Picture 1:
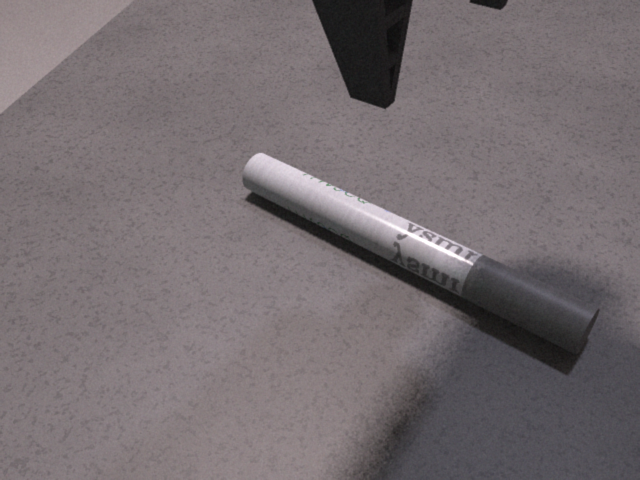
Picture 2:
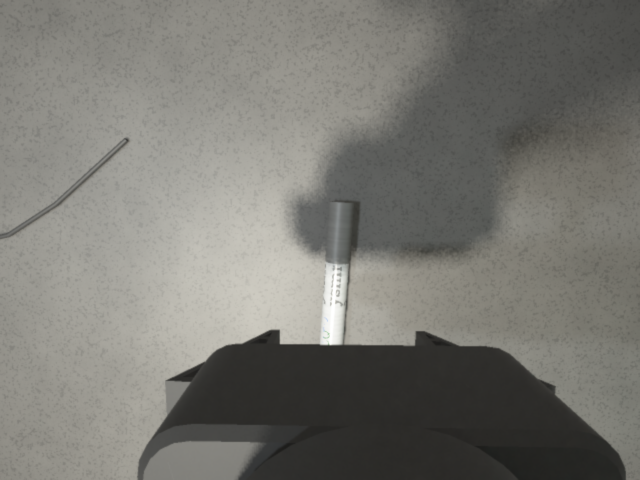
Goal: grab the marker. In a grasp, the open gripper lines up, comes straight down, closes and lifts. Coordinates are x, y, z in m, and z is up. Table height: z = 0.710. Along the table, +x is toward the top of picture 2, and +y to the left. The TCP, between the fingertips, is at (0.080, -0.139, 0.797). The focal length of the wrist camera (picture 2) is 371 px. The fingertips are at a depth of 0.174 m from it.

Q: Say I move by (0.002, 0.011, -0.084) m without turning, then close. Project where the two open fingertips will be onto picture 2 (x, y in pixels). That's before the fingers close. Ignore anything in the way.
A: (280, 287) and (371, 288)

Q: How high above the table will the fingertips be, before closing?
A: 0.003 m

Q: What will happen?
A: It's held firmly, and lifts cleanly.

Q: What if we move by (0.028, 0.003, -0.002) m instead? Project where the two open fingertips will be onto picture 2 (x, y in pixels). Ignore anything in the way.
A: (273, 279) and (410, 280)

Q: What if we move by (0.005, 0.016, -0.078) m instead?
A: (270, 285) and (364, 286)

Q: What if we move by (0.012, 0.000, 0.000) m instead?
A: (279, 314) and (416, 315)

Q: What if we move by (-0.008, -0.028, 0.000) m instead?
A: (339, 357) and (474, 358)

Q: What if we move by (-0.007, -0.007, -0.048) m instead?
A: (301, 318) and (407, 319)
